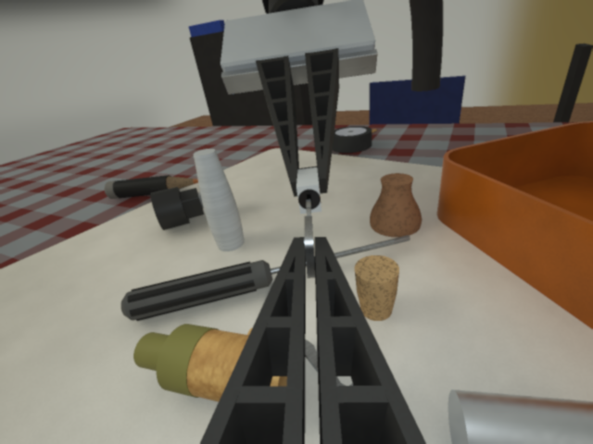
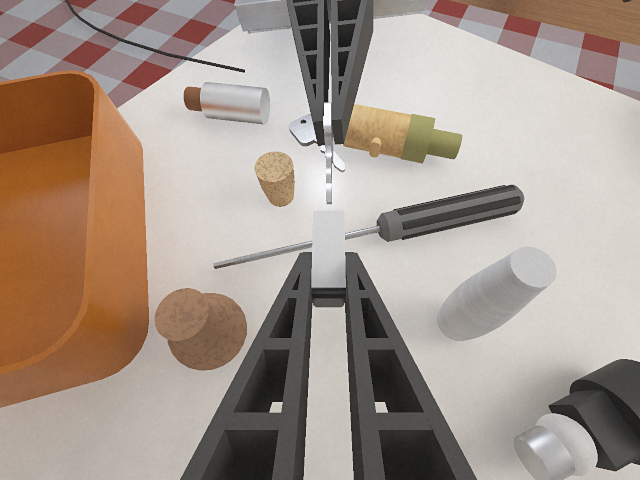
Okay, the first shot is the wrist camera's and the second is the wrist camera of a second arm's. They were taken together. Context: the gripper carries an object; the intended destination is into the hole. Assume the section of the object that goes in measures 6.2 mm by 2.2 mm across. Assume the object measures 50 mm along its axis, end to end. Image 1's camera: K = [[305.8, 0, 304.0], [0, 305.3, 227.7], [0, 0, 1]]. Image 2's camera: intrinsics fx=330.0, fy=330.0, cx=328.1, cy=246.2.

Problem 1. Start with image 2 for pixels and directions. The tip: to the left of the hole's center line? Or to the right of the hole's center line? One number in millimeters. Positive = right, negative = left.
0.2

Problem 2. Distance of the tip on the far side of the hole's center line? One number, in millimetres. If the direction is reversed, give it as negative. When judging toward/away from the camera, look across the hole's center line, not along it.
-2.0

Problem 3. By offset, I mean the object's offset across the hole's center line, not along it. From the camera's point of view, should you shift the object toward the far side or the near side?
The far side

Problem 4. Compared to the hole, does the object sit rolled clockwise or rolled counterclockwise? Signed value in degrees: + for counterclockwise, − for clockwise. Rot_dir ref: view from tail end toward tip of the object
-3.9

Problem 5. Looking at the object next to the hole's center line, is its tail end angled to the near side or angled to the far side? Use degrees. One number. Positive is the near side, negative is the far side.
-4.5

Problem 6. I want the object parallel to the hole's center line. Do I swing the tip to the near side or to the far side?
far side

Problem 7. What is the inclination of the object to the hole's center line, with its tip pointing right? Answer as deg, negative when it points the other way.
0.0
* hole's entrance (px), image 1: (309, 199)
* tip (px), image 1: (308, 201)
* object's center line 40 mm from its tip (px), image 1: (309, 246)
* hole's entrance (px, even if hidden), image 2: (328, 220)
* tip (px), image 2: (329, 203)
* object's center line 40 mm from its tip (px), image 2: (328, 132)
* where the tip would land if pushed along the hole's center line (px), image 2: (329, 217)
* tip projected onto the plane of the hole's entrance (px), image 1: (308, 196)
